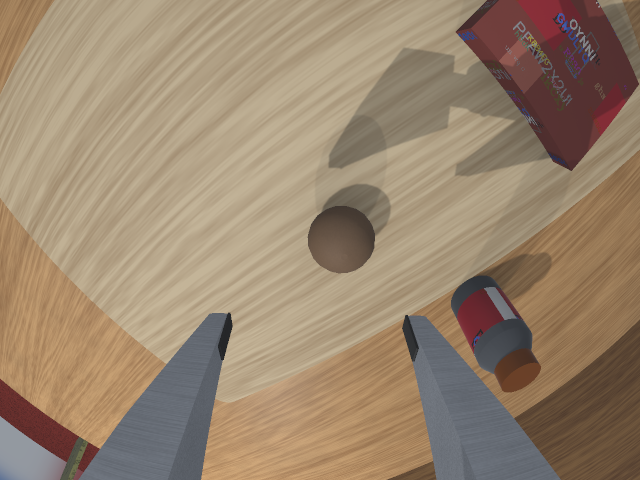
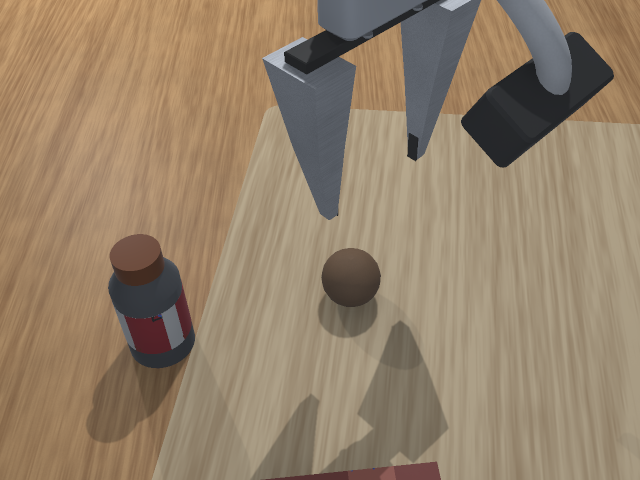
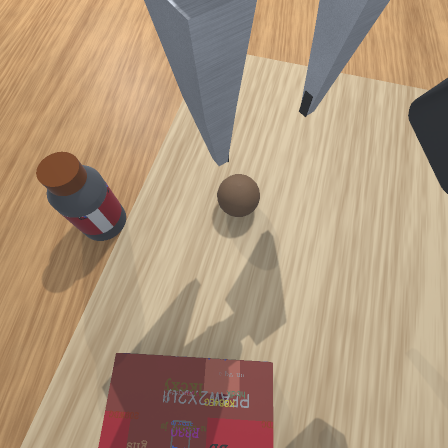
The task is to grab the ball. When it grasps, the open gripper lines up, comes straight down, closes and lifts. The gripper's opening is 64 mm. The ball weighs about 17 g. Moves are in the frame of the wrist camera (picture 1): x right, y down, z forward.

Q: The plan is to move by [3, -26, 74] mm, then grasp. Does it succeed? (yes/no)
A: yes
